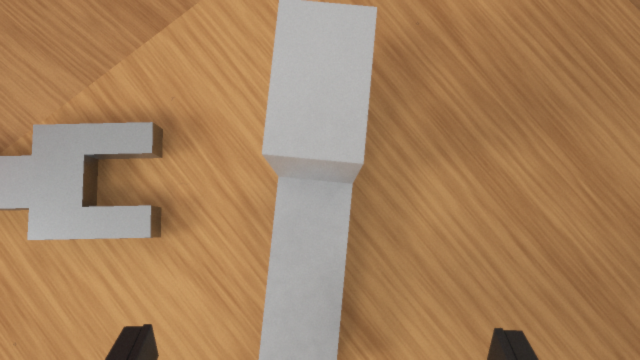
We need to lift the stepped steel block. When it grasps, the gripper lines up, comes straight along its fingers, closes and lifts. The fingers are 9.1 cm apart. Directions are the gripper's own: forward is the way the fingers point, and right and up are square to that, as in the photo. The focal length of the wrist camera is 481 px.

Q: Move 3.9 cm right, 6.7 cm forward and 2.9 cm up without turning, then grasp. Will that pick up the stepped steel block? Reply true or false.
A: false

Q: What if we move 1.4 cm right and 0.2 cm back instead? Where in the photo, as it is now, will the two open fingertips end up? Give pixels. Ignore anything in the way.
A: (205, 346) and (545, 350)

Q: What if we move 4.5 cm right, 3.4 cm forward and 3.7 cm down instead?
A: (320, 343) and (566, 346)

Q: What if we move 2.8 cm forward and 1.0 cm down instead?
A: (187, 296) and (459, 299)

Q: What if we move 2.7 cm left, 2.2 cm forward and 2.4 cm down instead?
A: (106, 338) and (376, 341)

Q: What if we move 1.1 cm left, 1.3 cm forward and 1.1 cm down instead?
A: (139, 331) and (434, 334)
